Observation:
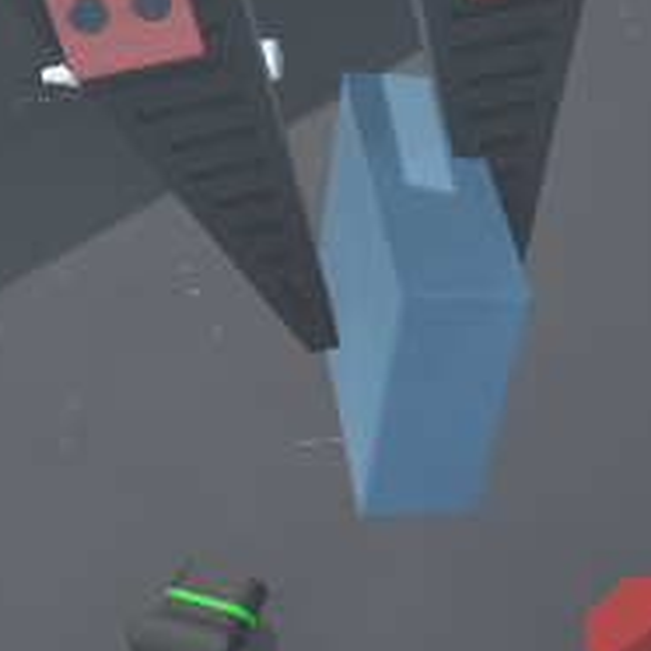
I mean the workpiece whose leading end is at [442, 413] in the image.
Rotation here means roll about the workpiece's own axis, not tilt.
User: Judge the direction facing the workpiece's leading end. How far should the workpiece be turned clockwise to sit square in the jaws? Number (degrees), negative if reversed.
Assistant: -18
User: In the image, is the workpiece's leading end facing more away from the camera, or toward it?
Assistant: Toward
